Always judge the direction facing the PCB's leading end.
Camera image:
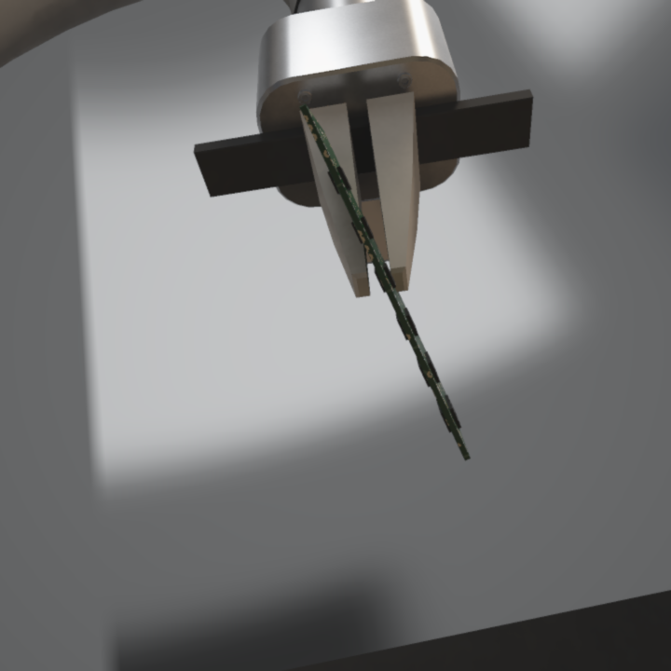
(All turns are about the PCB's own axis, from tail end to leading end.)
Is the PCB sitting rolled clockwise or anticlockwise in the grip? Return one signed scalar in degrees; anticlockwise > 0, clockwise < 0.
17.1
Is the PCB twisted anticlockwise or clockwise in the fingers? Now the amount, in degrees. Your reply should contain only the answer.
17.1° anticlockwise
